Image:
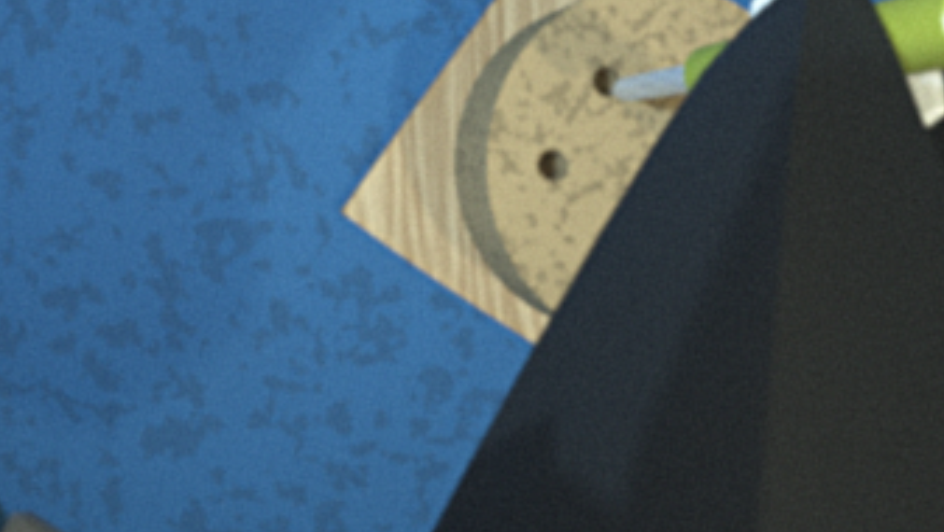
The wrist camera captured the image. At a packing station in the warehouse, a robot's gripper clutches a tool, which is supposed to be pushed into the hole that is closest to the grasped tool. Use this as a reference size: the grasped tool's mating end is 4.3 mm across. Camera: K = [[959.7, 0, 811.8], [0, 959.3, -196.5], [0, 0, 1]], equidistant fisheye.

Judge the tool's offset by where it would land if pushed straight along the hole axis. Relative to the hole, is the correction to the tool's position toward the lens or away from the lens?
Away from the lens

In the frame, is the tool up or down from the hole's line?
It's down from the line in the frame.

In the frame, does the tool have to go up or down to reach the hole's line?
It has to go up in the frame.

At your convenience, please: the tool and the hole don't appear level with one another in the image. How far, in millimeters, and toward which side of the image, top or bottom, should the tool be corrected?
Toward the top, 2 mm
